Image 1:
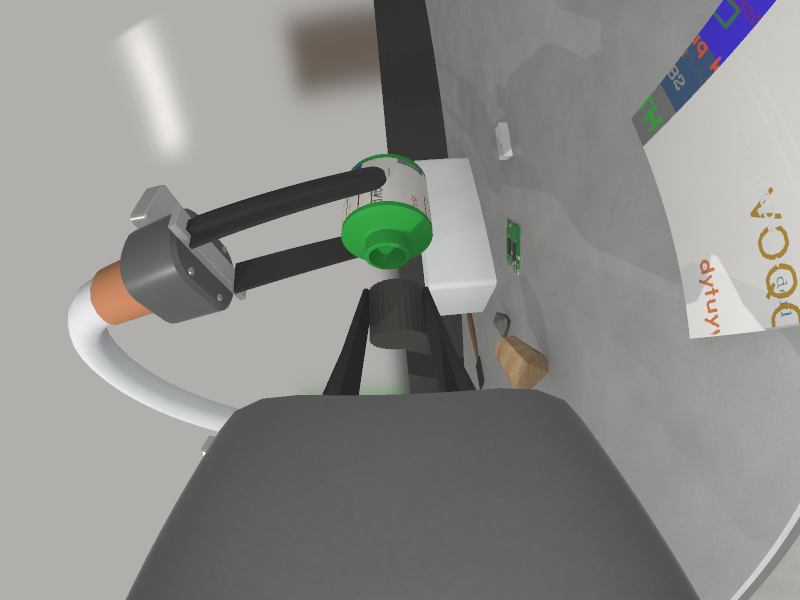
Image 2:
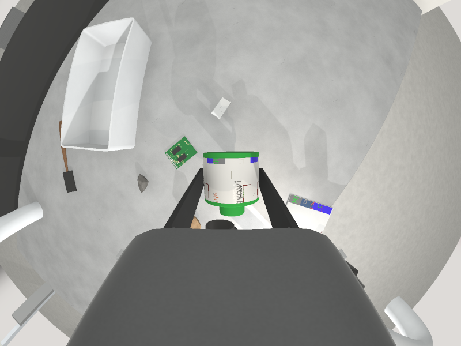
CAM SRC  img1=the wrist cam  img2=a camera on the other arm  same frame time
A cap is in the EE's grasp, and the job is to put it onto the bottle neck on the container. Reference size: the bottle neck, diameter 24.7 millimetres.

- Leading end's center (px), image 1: [395, 292]
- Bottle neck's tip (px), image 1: [387, 257]
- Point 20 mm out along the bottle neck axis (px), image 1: [387, 289]
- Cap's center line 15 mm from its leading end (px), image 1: [396, 316]
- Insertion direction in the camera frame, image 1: [-0.04, -0.87, 0.49]
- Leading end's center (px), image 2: [219, 224]
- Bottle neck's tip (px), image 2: [232, 212]
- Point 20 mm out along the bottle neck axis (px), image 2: [232, 230]
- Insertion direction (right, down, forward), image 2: [-0.02, -0.99, -0.13]
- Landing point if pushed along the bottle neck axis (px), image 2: [219, 211]
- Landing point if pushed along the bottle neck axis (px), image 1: [394, 269]

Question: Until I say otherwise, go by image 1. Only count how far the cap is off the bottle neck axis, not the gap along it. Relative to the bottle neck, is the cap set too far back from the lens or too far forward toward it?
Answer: Too far back from the lens, 12.3 mm.

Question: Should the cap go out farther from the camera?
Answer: No

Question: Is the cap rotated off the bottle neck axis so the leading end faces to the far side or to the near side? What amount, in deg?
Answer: 1° to the near side

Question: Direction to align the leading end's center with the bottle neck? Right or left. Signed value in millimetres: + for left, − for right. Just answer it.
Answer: 3.9

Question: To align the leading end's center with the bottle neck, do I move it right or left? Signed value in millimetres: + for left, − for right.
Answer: 3.9

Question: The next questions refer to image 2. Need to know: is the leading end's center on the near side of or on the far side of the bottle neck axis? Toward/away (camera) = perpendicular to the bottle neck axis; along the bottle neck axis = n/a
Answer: Far side
